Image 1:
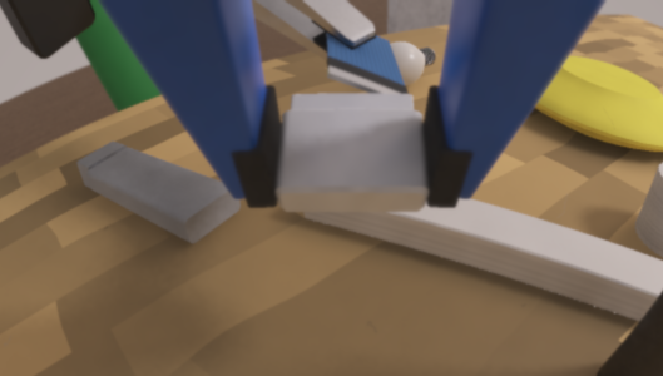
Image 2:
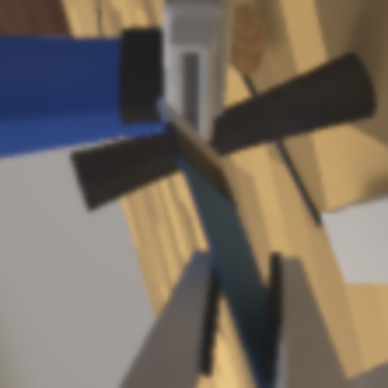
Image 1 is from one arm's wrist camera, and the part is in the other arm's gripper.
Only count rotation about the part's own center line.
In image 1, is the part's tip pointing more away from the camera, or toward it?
toward
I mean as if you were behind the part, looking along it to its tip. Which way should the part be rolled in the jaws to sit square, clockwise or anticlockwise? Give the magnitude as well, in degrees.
25° clockwise
